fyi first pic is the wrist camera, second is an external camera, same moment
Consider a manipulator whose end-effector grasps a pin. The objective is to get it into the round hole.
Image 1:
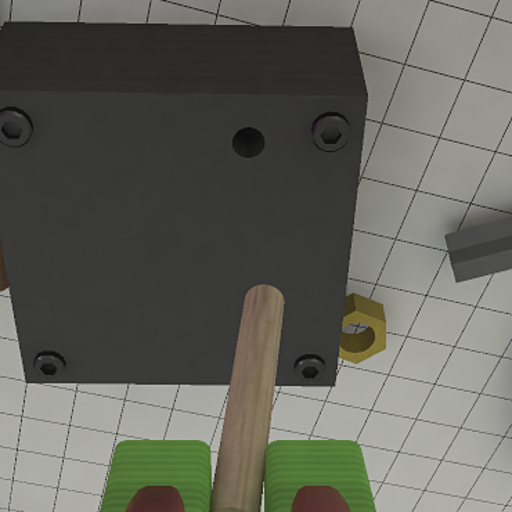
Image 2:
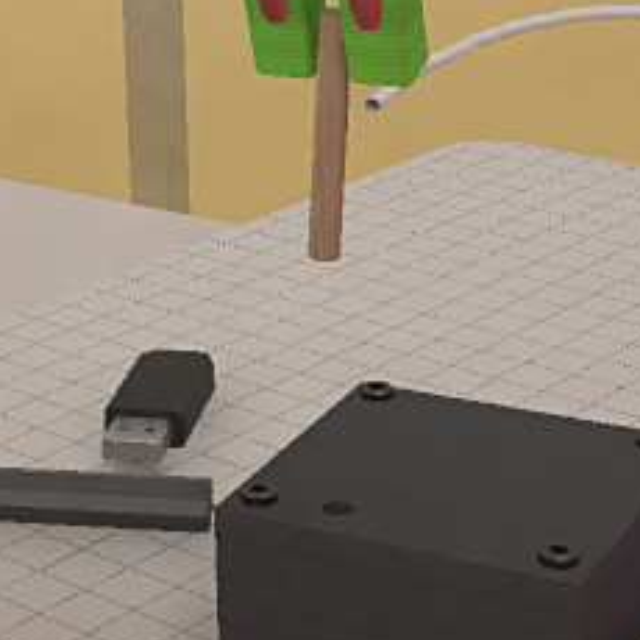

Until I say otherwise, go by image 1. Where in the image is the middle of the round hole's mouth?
(248, 142)
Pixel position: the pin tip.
(264, 301)
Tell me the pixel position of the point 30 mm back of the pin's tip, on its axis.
(242, 454)
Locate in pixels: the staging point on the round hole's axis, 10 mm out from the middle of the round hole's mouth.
(249, 173)
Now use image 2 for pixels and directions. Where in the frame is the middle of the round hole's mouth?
(338, 508)
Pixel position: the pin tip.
(323, 255)
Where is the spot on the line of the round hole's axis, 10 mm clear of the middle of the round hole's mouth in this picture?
(337, 451)
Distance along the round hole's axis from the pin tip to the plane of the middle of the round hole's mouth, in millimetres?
43.2 mm
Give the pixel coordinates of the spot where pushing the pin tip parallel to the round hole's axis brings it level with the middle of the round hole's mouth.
(328, 506)
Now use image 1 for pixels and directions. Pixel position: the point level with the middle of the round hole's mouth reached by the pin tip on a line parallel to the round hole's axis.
(259, 142)
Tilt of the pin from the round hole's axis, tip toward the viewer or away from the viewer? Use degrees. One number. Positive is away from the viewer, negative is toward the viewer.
4
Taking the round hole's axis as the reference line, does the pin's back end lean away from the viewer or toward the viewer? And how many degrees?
toward, 4°
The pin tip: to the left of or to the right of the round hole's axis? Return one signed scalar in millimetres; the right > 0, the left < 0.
1.7
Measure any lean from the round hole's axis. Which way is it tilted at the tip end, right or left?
right
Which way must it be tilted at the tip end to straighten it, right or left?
left
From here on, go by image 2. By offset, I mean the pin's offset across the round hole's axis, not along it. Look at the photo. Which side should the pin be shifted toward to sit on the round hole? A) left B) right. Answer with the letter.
B
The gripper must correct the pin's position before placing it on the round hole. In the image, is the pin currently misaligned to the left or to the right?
To the left
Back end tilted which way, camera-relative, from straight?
Toward the camera.
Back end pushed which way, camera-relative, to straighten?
Away from the camera.
